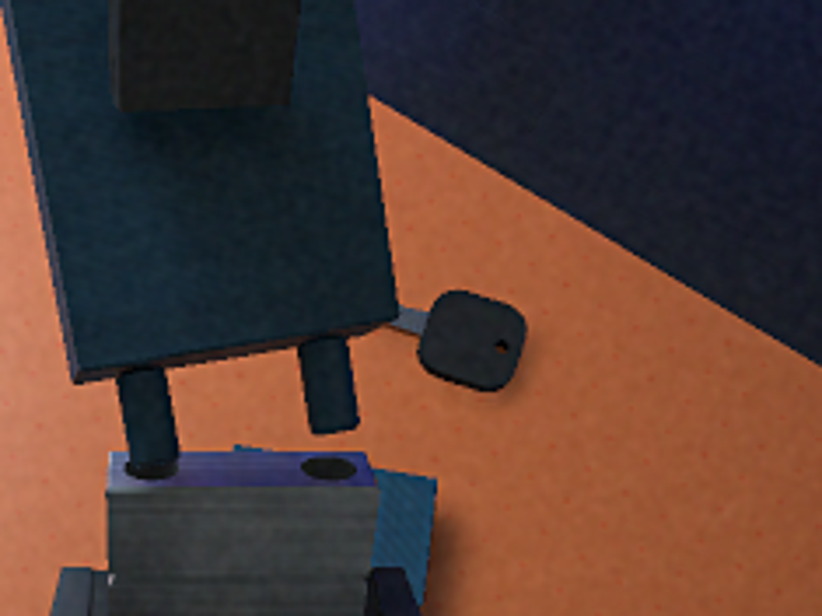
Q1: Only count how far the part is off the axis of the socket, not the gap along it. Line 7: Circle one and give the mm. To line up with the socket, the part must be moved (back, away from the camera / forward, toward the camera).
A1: Back, away from the camera, 3.8 mm

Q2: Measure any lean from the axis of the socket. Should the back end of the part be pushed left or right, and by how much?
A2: Right, 13°

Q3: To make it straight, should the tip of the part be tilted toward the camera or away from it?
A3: The tip should be tilted 26° away from the camera.

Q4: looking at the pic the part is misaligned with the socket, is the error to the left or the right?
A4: to the right

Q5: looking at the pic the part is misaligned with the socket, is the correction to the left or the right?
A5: to the left
